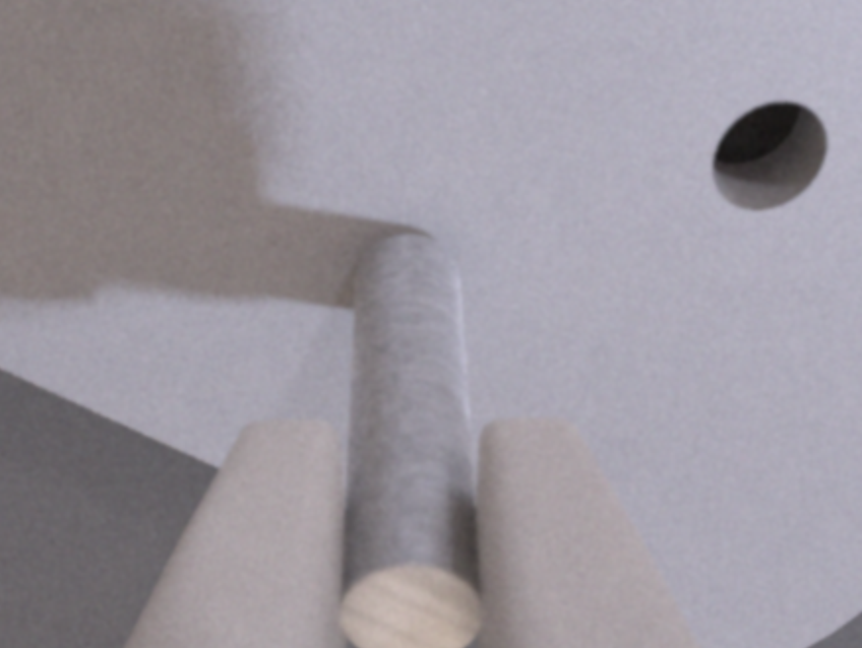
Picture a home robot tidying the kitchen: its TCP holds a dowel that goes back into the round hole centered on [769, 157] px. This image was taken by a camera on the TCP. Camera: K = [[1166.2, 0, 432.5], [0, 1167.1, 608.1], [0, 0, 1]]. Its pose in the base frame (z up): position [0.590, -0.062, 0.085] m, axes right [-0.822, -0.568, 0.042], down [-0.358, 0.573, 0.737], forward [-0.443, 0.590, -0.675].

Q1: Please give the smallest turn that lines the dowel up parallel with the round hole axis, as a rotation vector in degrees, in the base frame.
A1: [0, -1, 0]
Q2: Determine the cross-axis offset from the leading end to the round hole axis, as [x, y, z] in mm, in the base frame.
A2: [-15.4, -20.4, 0.0]
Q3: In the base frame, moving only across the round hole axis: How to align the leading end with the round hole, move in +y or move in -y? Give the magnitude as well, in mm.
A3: -y, 20.4 mm
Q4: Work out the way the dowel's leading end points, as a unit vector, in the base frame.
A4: [-0.03, 0.00, -1.00]
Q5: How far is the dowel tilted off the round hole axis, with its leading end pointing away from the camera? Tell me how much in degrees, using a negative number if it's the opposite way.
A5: 1
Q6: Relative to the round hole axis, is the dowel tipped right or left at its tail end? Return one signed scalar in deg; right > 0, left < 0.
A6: -1
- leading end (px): [407, 282]
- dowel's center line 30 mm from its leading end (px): [411, 586]
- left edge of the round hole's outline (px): [712, 175]
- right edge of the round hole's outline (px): [827, 139]
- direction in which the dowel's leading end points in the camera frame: [-0.02, -0.73, 0.68]
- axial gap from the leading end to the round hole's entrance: 1.2 mm
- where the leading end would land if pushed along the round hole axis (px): [407, 273]
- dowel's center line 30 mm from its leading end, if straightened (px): [423, 591]
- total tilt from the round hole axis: 1°
